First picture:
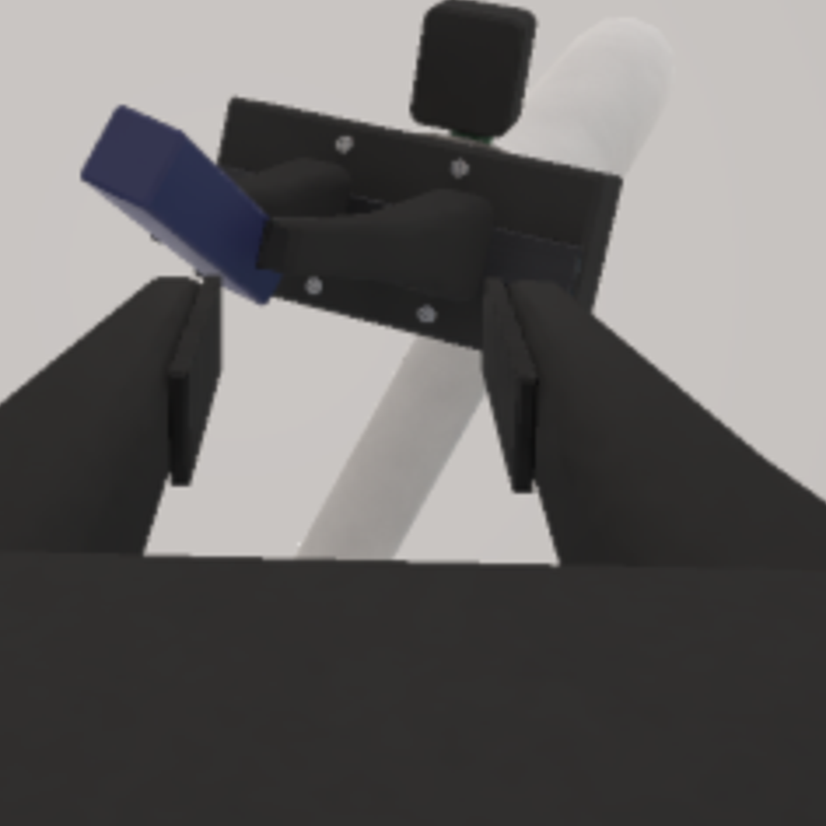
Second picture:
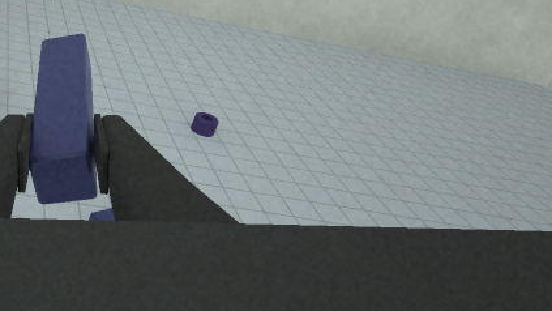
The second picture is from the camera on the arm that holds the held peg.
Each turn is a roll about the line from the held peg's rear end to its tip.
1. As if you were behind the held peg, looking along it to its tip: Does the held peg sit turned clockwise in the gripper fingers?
no
